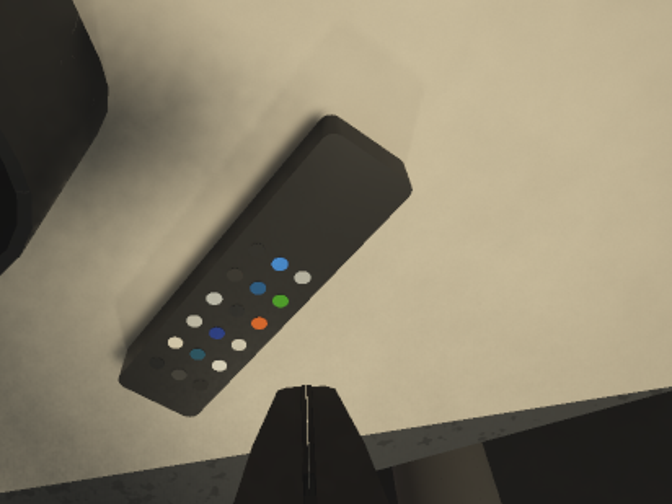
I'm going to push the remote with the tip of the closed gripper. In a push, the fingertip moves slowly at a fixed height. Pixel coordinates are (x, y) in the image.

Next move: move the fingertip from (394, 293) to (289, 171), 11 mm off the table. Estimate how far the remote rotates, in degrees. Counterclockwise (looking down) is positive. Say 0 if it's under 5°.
30
